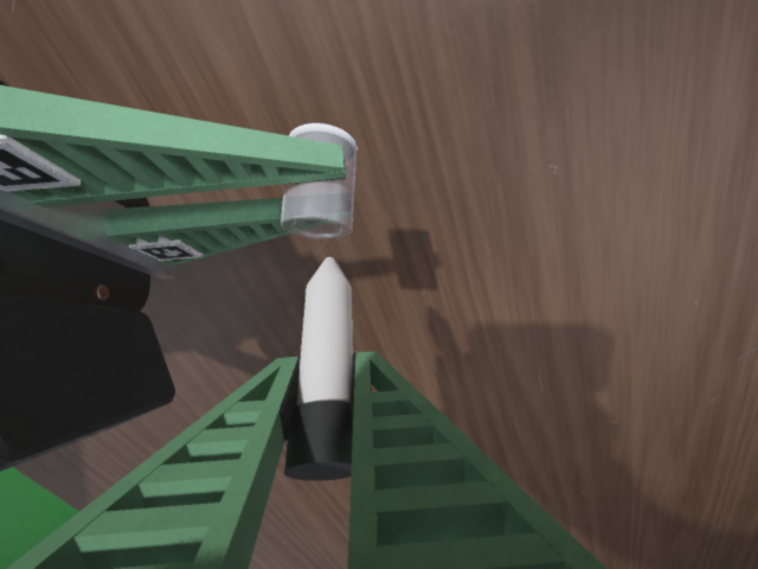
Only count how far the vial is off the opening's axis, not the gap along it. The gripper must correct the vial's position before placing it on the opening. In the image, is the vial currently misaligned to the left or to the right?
To the right
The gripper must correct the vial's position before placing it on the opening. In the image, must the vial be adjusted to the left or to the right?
To the left
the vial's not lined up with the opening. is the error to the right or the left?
to the right
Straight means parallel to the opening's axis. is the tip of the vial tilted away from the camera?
yes
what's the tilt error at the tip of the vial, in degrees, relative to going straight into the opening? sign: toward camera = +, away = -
-31°
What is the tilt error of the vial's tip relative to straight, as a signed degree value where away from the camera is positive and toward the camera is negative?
+31°
